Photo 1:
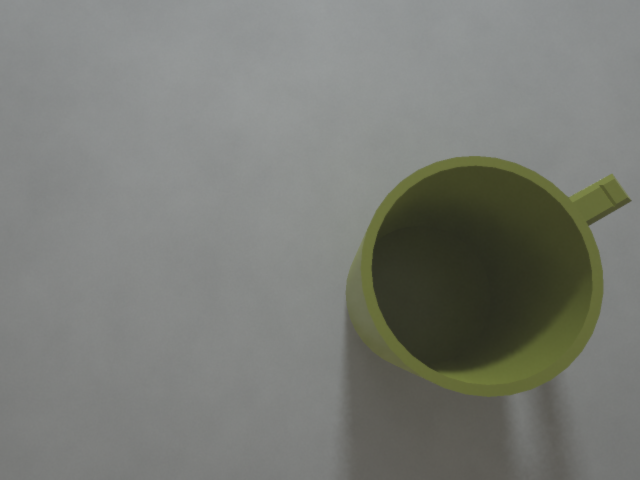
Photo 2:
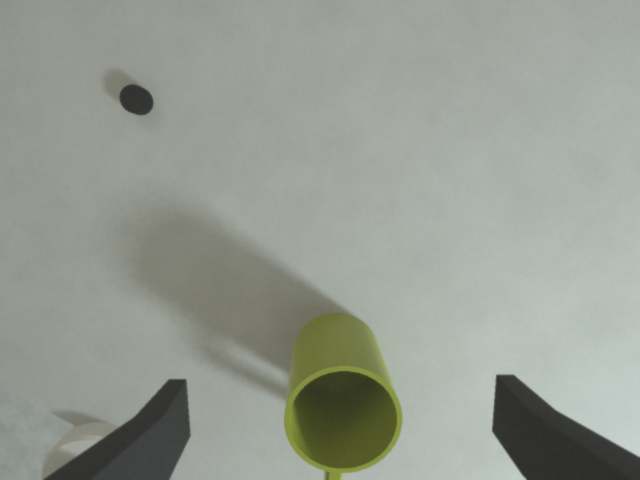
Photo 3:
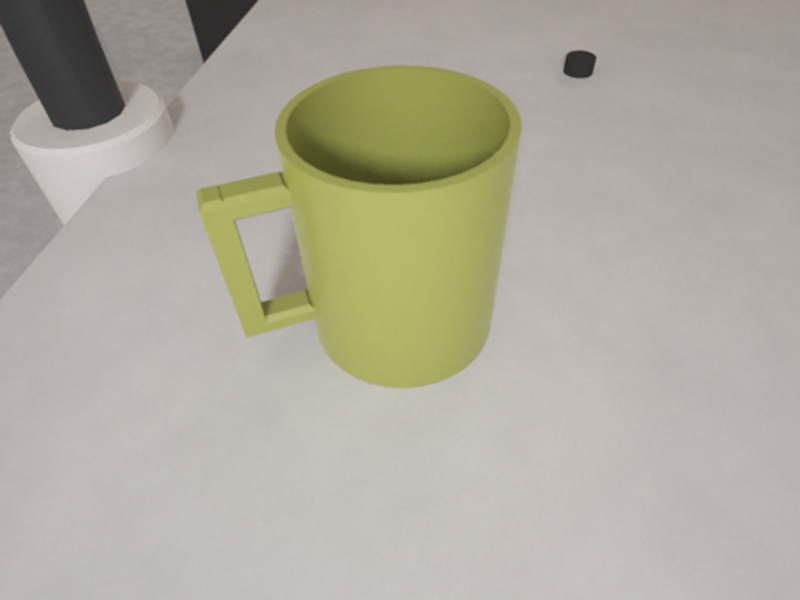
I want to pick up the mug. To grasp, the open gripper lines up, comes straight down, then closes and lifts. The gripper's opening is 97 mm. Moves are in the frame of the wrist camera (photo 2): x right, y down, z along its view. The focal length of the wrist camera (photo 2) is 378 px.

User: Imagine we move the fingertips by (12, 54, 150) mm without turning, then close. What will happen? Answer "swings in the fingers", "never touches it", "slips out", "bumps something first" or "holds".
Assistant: holds

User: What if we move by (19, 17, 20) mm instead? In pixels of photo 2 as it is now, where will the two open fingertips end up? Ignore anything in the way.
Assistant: (259, 430) and (520, 426)

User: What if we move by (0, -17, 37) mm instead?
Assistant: (219, 328) and (453, 325)
